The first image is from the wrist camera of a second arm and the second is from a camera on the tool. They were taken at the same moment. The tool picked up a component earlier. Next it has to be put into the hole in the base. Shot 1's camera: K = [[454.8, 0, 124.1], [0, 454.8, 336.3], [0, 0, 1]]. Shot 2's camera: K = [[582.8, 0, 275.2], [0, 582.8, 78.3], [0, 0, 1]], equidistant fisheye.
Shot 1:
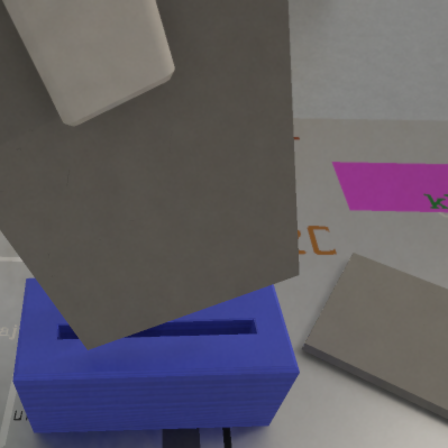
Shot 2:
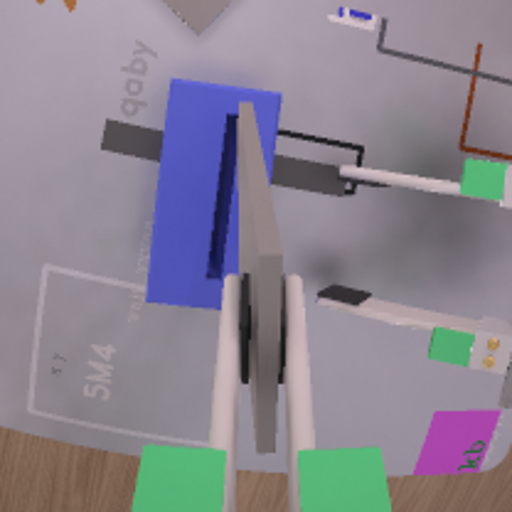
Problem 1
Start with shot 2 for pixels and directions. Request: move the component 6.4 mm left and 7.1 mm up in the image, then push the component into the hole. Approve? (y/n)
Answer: No. That move goes the wrong way. Tilt the component's rear end 3 degrees right and 18 degrees up in the image, pivoting on its leading end. Turn it 9 degrees clockwise, as seen from its rear end. Move the component 6.4 mm left and 7.1 mm down in the image. Then slide it straight in.
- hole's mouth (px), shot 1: (157, 328)
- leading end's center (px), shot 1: (187, 308)
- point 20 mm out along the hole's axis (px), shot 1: (160, 288)
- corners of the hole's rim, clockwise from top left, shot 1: (58, 324), (254, 318), (257, 332), (57, 338)
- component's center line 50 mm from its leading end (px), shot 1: (136, 167)
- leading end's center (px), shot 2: (244, 187)
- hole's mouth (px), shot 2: (223, 199)
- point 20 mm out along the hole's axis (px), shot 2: (227, 209)
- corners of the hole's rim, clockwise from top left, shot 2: (227, 113), (242, 115), (221, 280), (206, 279)
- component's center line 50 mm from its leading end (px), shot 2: (254, 267)
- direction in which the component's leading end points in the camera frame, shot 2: [-0.10, -0.29, 0.95]
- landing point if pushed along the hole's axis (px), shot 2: (240, 180)
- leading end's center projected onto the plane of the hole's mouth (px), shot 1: (182, 341)
